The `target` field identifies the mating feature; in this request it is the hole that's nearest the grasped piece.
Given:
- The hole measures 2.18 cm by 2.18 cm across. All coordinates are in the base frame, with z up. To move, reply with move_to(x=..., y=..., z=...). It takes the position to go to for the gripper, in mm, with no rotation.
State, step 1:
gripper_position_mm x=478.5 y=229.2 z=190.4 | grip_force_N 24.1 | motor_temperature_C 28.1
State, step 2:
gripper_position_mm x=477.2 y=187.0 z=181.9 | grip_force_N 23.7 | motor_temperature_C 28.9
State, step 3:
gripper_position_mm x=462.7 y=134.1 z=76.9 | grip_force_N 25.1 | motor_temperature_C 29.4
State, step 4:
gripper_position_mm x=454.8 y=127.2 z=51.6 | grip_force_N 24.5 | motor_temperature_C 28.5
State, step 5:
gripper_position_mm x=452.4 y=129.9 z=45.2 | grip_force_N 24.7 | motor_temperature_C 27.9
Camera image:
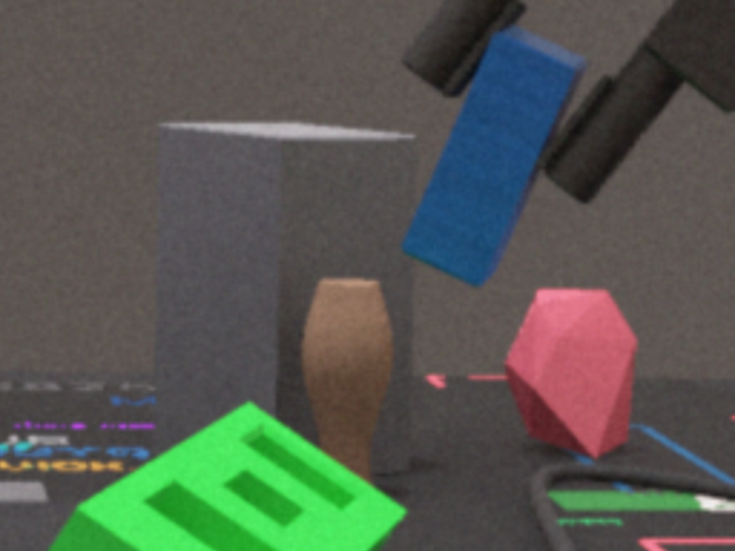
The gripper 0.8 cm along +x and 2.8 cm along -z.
move_to(x=460.4, y=129.9, z=17.2)
